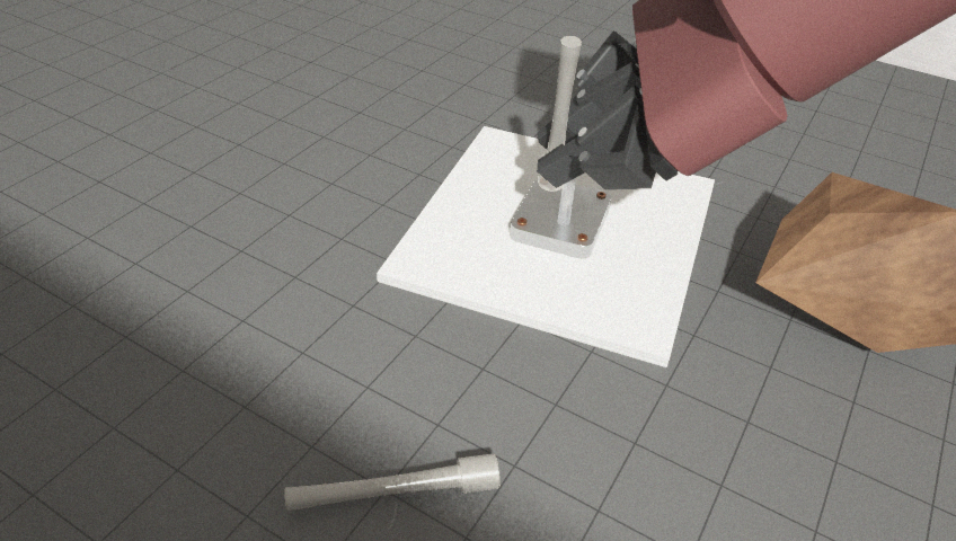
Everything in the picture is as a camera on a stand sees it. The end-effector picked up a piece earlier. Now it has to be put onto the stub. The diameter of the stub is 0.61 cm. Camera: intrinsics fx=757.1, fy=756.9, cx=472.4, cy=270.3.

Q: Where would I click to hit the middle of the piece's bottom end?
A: (551, 182)
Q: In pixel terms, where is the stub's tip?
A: (569, 178)
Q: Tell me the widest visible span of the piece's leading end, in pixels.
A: 27
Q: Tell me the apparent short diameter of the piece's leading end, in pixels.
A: 18
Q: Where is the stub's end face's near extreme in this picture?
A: (569, 182)
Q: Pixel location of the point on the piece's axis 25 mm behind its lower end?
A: (556, 141)
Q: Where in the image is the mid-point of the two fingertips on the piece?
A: (547, 159)
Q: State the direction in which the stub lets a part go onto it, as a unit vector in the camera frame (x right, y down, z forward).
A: [-0.04, 0.75, 0.66]
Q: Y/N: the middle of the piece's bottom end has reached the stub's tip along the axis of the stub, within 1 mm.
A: yes
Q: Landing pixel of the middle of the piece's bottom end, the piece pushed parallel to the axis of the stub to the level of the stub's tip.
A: (550, 184)
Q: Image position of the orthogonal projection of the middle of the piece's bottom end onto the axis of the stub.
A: (570, 176)
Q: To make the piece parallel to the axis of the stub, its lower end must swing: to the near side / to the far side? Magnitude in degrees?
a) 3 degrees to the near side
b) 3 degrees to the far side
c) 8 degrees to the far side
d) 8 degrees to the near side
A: d
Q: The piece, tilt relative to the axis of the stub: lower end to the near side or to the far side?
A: far side
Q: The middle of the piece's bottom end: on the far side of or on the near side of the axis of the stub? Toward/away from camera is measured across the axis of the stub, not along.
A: near side
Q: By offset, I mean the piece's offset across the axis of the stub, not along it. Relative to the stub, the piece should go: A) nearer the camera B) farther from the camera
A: B
